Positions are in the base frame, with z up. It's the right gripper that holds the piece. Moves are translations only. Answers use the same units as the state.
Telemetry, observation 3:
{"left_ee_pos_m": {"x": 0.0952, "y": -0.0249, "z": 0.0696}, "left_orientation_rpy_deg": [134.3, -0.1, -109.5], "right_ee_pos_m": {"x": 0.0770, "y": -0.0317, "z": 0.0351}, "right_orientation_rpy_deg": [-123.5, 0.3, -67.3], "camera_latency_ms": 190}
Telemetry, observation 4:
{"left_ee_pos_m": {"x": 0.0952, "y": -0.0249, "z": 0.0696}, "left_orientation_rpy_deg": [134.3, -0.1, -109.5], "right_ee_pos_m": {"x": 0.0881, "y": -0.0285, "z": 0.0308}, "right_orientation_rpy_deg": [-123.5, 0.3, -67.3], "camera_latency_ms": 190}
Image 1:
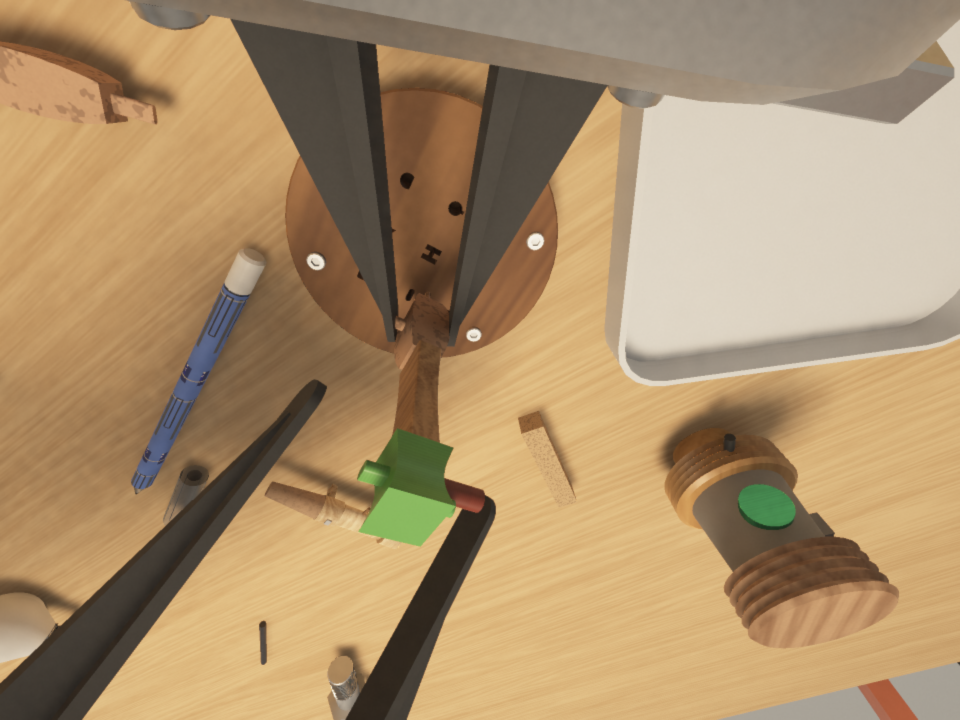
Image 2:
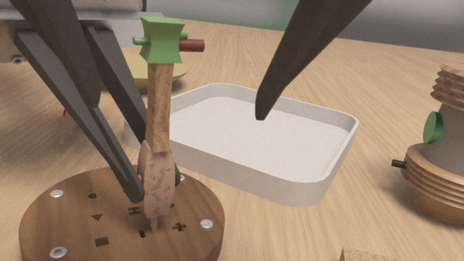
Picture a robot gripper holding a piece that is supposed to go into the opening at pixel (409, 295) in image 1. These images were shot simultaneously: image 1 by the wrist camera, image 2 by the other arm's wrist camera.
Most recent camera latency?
190 ms

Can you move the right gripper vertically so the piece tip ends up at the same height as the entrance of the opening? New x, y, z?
{"x": 0.0881, "y": -0.0285, "z": 0.0306}
